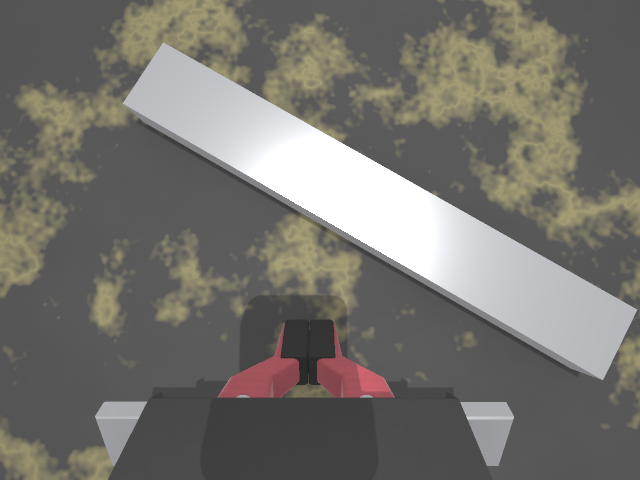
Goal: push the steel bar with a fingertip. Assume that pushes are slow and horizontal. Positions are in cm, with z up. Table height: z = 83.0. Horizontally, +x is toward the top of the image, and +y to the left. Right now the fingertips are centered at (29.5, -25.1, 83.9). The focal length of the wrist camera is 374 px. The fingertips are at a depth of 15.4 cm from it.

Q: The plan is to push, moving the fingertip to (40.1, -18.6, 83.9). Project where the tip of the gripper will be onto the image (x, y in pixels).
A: (162, 87)

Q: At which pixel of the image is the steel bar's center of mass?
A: (370, 208)

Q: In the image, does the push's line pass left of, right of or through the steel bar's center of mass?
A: Left of it

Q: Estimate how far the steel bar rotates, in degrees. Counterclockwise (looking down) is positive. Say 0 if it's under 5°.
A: -10

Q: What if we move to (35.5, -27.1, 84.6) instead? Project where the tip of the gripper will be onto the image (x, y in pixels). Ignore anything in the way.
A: (357, 186)
